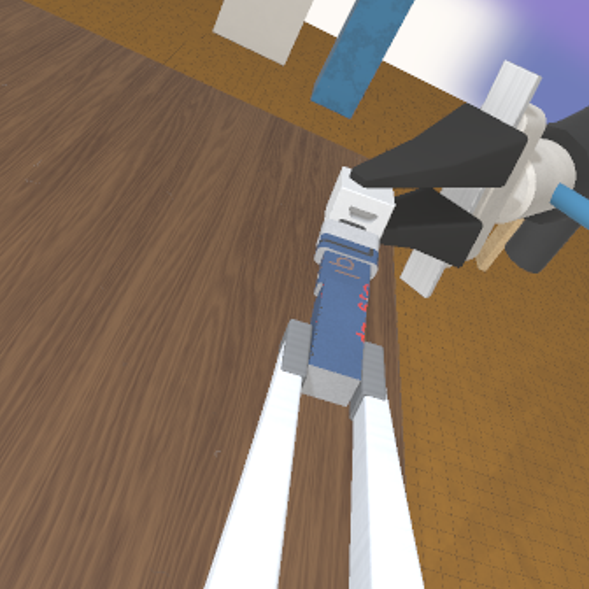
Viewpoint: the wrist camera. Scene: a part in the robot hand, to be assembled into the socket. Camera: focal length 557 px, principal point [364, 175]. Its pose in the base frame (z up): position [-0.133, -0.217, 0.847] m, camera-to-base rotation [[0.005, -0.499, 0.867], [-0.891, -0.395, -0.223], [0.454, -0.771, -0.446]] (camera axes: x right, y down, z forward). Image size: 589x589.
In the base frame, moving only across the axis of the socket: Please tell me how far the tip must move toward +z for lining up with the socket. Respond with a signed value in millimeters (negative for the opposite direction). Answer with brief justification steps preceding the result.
Move to the right ≈ 3.7 mm, along [0.01, -0.90, 0.44]
Move further from the camera ≈ 2.4 mm, along [-0.14, -0.44, -0.89]
z: 3.7 × 0.44 + 2.4 × -0.89 = -0.5 mm
Answer: -0.5
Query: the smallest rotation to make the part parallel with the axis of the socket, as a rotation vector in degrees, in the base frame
[0, 8, 1]
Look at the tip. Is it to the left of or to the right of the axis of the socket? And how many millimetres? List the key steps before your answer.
Tip at [351, 225], socket at [362, 215]
Gap along the axis ≈ 12.2 mm
Pushed straight in, it lands at [351, 209]
Its miss has a component of 10.3 px to the left
Scale that way ≈ 2.82 px/mm
Offset = 10.3 / 2.82 = 3.7 mm
Answer: 3.7 mm left
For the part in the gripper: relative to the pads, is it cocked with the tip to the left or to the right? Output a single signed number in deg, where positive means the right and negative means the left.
1
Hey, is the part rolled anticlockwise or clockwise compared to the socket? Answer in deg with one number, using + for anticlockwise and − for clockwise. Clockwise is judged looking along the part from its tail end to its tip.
1
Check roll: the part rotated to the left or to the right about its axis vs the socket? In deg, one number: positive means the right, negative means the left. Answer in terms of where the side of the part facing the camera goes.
-1
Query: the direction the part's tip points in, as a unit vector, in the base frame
[1.00, -0.06, 0.00]
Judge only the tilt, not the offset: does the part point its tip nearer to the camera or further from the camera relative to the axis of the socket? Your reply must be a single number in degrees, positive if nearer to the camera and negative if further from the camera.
7
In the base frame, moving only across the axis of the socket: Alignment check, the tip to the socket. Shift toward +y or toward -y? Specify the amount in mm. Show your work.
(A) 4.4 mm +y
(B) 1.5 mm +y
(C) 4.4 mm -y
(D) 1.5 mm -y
Move to the right ≈ 3.7 mm, along [0.01, -0.90, 0.44]
Move further from the camera ≈ 2.4 mm, along [-0.14, -0.44, -0.89]
y: 3.7 × -0.9 + 2.4 × -0.44 = -4.4 mm
Answer: C
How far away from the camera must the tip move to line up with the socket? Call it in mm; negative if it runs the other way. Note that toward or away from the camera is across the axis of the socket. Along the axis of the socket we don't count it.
2.4
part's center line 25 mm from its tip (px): [344, 272]
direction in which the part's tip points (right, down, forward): [0.06, -0.48, 0.88]
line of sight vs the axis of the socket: 26°
